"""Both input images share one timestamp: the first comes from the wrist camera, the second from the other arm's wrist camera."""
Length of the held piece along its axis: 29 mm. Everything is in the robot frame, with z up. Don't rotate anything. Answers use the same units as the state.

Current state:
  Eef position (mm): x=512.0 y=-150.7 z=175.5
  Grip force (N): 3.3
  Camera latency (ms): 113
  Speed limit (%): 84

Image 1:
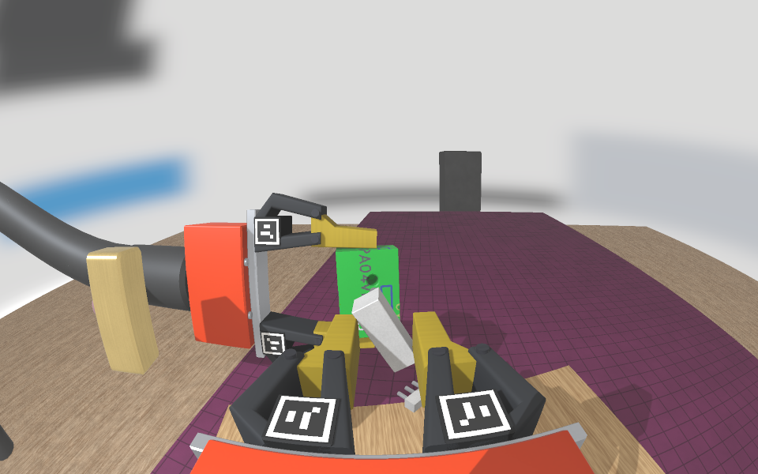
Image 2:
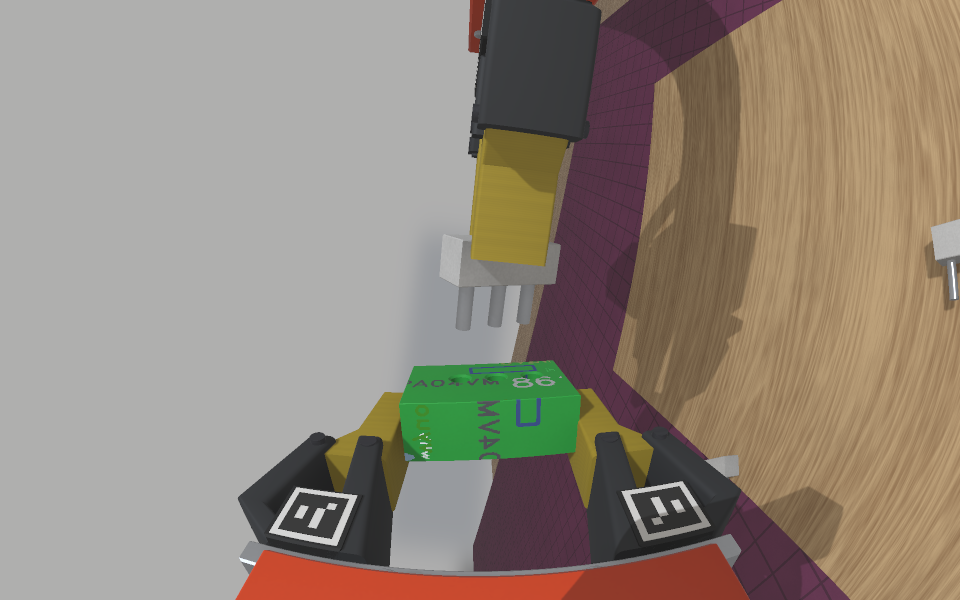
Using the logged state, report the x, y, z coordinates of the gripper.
x=512.0 y=-150.7 z=175.5

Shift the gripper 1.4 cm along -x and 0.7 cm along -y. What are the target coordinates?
x=498.0 y=-157.7 z=175.5
